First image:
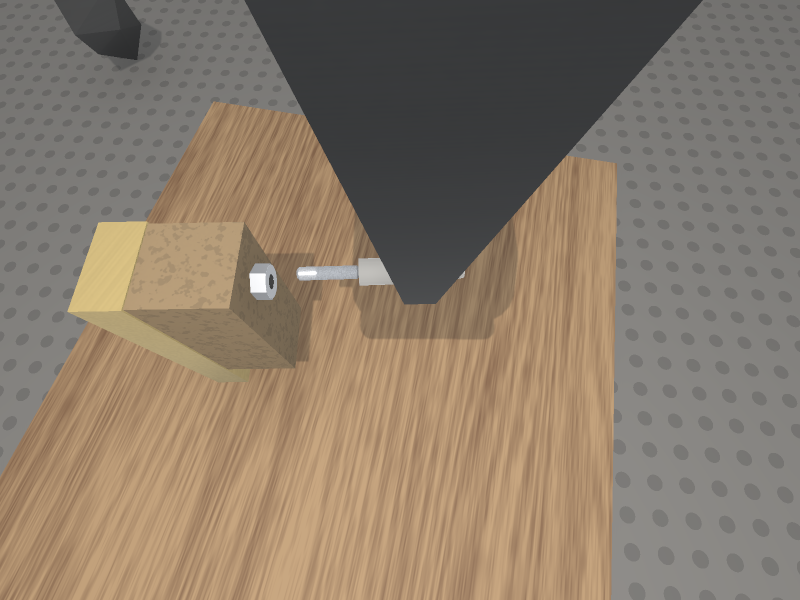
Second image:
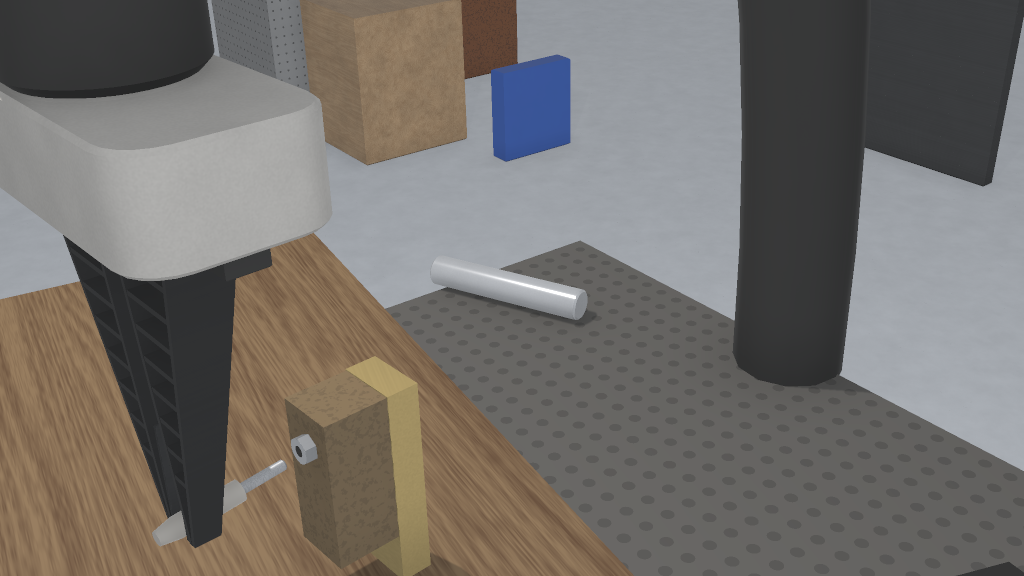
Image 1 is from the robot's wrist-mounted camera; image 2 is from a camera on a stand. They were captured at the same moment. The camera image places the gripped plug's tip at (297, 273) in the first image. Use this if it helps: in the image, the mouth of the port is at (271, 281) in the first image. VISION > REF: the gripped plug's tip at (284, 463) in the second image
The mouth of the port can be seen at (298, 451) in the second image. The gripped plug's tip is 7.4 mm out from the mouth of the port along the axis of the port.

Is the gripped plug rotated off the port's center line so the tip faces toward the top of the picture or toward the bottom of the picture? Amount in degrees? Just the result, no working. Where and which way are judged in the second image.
4° up
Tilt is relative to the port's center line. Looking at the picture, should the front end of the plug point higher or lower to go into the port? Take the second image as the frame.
lower
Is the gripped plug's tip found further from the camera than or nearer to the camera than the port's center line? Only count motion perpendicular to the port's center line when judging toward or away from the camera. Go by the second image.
nearer
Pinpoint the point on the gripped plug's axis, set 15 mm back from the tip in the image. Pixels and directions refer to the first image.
(348, 272)
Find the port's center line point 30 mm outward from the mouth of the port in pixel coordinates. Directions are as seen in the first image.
(374, 279)
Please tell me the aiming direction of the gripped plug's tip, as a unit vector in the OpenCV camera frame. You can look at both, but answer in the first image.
[-1.00, 0.03, -0.06]
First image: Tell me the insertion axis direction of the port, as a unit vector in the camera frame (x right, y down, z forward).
[-1.00, 0.02, 0.02]
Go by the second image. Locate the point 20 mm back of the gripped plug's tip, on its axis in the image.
(234, 493)
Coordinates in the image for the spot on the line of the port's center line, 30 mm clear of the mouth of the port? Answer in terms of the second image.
(221, 488)
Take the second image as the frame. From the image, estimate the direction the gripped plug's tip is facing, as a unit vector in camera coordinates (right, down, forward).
[0.71, -0.40, 0.58]
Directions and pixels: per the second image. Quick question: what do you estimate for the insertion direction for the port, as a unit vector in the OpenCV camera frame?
[0.74, -0.33, 0.58]
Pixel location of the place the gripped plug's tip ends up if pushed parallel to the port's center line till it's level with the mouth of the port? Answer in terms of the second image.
(302, 455)
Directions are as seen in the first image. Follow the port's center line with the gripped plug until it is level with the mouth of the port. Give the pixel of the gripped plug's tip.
(272, 274)
